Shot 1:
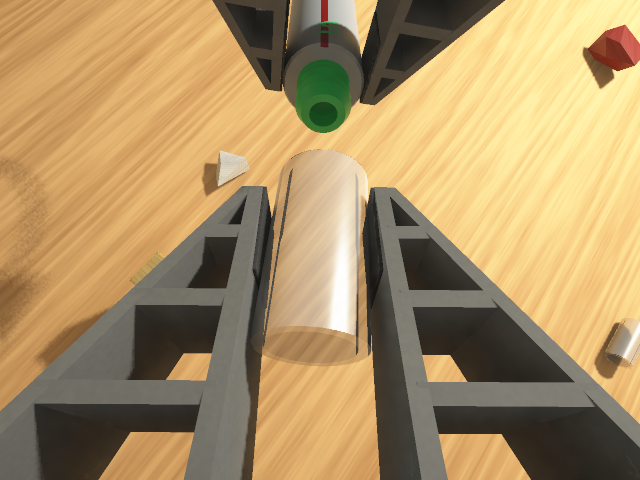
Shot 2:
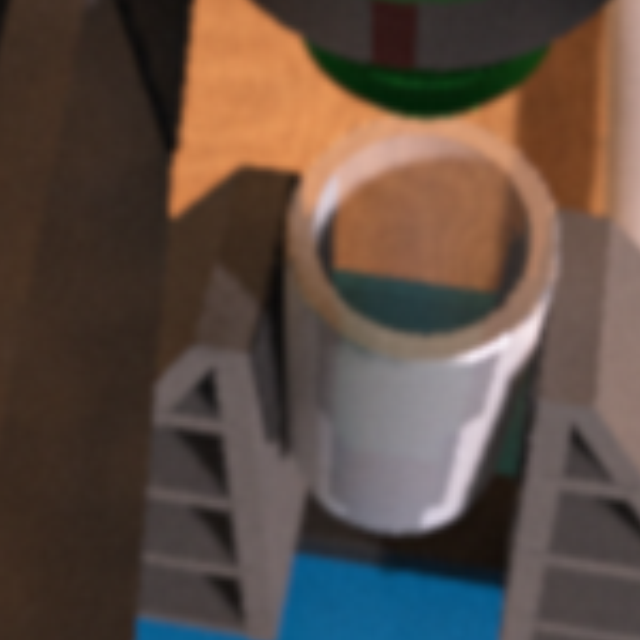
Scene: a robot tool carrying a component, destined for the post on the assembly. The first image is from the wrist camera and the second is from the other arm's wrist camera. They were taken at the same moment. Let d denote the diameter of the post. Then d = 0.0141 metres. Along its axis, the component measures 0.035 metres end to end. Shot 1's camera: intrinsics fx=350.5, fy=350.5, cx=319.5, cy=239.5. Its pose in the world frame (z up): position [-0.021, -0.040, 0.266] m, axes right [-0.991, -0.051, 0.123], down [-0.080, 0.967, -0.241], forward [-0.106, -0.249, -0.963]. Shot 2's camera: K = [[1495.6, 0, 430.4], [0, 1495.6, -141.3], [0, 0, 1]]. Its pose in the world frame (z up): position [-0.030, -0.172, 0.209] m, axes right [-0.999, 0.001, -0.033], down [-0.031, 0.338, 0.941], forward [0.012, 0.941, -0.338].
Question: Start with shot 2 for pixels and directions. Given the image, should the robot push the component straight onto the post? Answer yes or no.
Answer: No. Tilt the component's back end 3 degrees right, pivoting on its leading end. Then slide it straight on.
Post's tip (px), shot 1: (323, 114)
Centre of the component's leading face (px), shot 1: (323, 182)
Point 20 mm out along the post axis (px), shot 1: (323, 171)
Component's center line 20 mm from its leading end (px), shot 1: (316, 265)
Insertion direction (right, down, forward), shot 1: [0.00, -0.82, 0.58]
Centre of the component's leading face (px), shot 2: (423, 230)
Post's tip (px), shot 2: (426, 33)
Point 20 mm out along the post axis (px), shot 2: (423, 207)
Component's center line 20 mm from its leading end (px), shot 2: (406, 348)
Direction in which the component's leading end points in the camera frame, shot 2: [0.07, -0.64, -0.76]
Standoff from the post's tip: 23 mm
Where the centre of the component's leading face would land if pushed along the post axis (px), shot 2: (426, 33)
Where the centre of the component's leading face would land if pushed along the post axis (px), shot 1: (323, 114)
